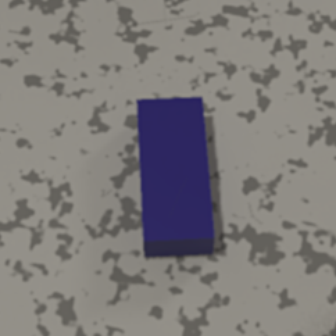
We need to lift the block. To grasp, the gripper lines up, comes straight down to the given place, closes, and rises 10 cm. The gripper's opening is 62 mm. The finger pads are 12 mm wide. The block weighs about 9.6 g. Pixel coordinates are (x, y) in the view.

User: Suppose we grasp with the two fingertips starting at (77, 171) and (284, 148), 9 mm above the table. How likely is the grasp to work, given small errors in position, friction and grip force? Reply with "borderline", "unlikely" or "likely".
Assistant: borderline
